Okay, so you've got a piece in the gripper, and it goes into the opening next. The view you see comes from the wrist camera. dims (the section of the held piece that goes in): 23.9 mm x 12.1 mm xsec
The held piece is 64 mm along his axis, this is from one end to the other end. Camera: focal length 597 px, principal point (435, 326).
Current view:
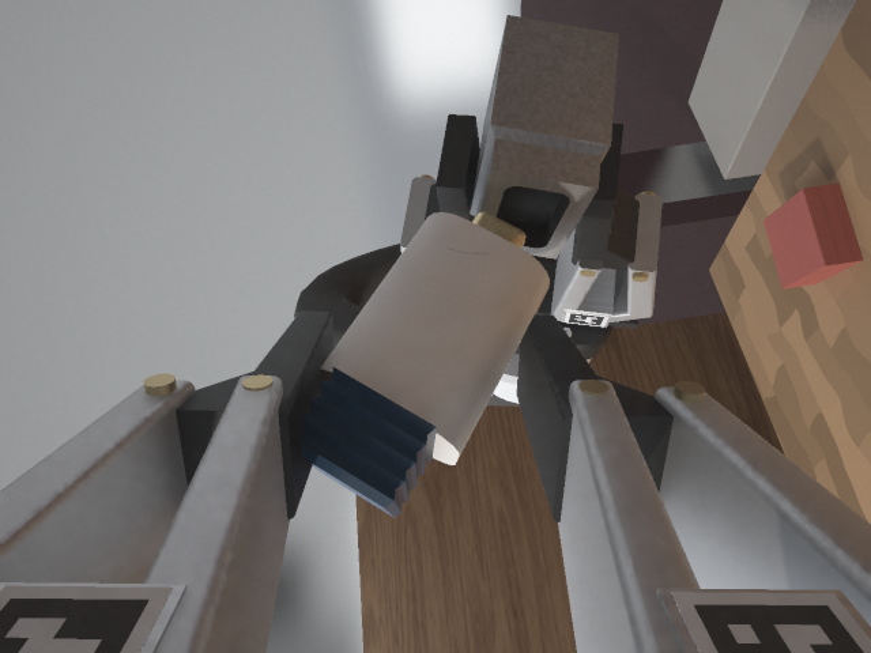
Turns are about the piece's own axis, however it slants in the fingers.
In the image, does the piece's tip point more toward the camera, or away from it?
away
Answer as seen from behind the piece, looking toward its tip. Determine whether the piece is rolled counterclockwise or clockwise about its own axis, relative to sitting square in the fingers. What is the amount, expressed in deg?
clockwise, 0.5°
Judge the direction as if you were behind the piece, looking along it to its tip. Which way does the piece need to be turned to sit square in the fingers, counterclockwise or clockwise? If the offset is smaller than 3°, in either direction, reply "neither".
neither
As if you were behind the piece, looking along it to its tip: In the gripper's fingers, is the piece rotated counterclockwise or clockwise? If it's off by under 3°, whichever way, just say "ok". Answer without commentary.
ok
